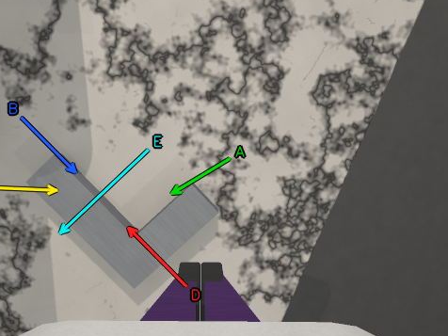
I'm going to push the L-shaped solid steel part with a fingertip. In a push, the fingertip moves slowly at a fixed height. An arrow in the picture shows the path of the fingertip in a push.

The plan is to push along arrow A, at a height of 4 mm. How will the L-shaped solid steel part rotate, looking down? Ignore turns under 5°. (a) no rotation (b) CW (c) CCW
a
